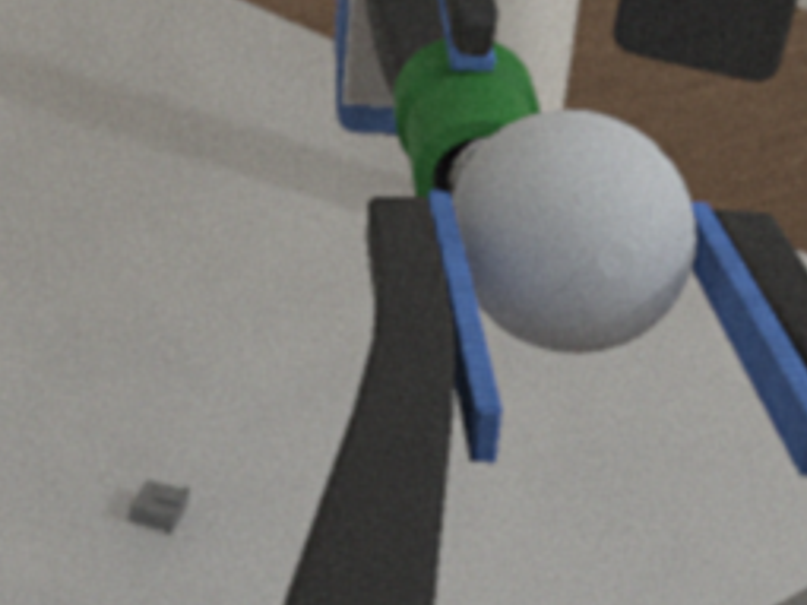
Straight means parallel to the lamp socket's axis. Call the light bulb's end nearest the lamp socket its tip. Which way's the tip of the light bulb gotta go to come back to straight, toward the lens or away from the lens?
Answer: Toward
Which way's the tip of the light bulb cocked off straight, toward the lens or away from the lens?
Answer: Away
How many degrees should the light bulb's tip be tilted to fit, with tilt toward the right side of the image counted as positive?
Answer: 14.7°
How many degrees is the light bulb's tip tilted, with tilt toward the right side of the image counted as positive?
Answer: -14.7°
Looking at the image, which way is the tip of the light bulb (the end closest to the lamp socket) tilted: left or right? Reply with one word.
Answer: left
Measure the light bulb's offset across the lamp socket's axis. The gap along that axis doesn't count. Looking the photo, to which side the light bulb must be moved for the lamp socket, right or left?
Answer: Left
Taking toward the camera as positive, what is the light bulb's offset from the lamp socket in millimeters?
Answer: 5.1 mm
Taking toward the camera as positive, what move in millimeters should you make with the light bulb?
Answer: -5.1 mm
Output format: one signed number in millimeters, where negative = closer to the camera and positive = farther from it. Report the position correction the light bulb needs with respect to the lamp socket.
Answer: 5.1
